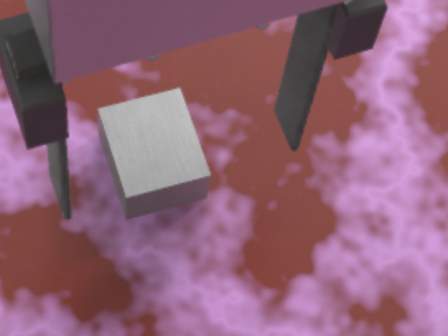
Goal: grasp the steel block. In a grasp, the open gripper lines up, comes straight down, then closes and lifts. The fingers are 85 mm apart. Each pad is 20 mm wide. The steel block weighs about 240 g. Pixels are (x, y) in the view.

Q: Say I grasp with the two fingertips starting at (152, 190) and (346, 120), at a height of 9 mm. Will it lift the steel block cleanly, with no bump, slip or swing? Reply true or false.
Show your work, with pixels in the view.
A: Way in: a finger hits the steel block at (141, 158).
Answer: false
